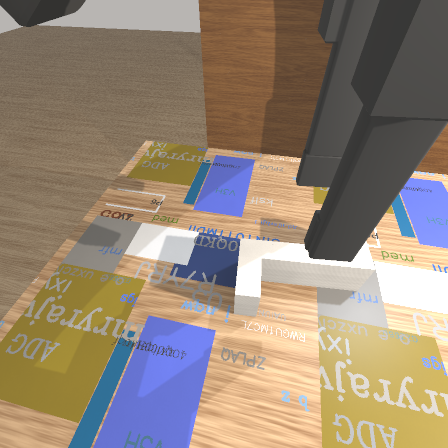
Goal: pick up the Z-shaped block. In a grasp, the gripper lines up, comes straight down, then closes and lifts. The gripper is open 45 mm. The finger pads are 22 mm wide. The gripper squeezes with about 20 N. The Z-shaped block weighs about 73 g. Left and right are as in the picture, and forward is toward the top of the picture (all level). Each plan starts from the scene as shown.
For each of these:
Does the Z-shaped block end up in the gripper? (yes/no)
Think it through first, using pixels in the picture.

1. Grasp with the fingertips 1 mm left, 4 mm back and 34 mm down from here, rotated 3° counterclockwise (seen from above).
Open fingertips: [311, 279] and [301, 225]
Their height above the table: 39 mm
Way in: clear.
Between the pads: nothing. They close 7 mm short of it.
Answer: no

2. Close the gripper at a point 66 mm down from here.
Open fingertips: [299, 295] and [294, 246]
Their height above the table: 8 mm
Way in: clear.
The fingers overlap it by 24 mm from their tips.
Width at the pads: 16 mm
Once gripped, the pads press on it head-on.
Weight: about 73 g
Center of mass: [299, 265], 1 mm horizontally from the middle of where it's gripped
The pads can hold that.
Answer: yes
